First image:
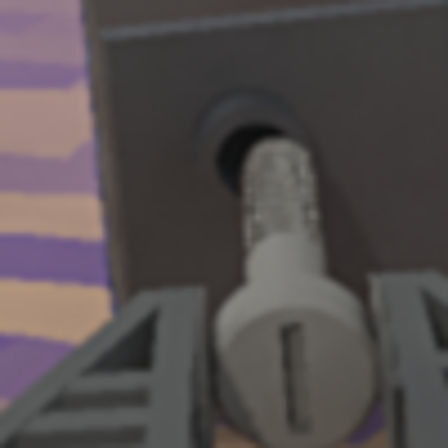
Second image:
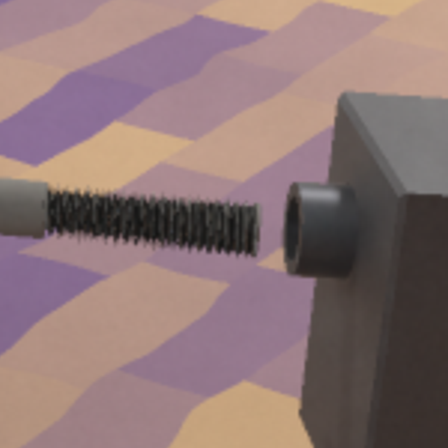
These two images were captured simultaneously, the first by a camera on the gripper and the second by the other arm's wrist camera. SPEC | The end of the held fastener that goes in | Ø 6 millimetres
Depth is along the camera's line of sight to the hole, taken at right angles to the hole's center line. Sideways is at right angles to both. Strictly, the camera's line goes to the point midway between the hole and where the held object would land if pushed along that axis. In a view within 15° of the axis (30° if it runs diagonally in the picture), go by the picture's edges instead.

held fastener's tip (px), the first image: (278, 171)
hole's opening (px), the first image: (255, 160)
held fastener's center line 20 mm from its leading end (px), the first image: (285, 259)
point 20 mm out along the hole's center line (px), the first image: (288, 242)
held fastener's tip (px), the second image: (257, 230)
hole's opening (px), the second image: (292, 229)
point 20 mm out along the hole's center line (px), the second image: (101, 218)
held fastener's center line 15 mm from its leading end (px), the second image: (112, 216)
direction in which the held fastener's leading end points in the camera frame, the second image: [0.98, 0.07, 0.17]
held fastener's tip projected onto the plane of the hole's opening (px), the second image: (295, 232)
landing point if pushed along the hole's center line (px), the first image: (272, 157)
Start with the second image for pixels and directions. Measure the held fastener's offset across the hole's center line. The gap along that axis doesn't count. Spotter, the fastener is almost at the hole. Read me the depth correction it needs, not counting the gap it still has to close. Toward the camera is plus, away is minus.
-1.4 mm
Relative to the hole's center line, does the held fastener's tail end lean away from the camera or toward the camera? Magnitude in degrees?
away, 6°
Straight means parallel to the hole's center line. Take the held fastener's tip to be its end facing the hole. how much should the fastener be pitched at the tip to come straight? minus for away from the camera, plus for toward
-6°
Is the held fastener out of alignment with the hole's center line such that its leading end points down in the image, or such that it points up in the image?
down
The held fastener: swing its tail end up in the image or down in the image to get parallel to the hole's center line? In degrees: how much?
down, 2°
